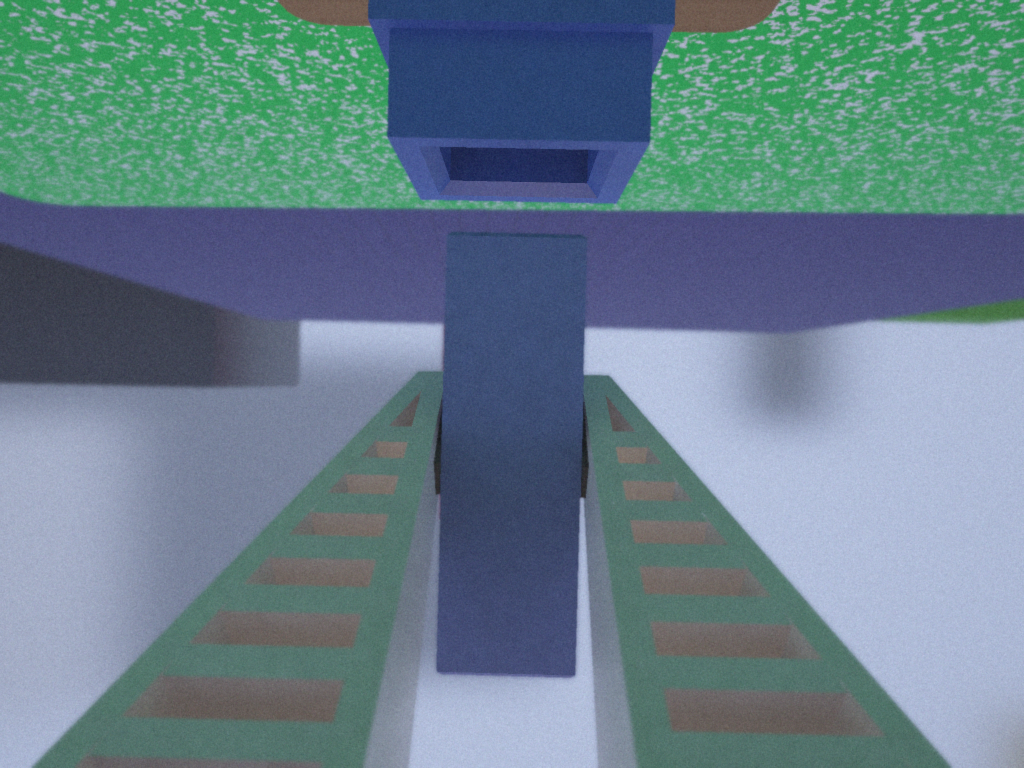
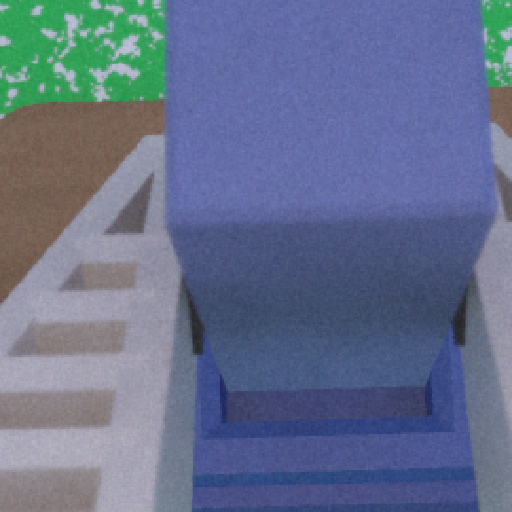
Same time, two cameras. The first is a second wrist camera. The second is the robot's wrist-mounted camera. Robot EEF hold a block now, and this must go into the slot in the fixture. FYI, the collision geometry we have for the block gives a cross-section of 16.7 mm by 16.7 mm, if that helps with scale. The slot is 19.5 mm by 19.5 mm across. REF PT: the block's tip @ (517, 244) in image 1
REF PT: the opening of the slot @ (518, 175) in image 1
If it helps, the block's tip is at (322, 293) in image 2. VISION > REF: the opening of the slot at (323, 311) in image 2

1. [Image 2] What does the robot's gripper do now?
It's lined up and straight, so guide it straight in.
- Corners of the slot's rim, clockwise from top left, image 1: (435, 151), (602, 154), (586, 195), (450, 192)
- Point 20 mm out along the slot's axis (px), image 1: (515, 329)
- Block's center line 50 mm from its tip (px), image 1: (507, 630)
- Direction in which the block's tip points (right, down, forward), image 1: [0.03, -1.00, -0.01]
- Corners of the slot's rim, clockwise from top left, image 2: (216, 213), (423, 206), (434, 413), (219, 420)
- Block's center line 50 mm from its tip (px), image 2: (324, 82)
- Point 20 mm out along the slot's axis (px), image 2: (322, 258)
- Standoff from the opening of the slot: 9 mm
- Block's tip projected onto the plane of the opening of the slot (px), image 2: (322, 315)
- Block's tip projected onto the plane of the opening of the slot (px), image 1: (518, 174)

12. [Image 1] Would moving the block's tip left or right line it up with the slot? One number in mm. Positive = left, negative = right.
0
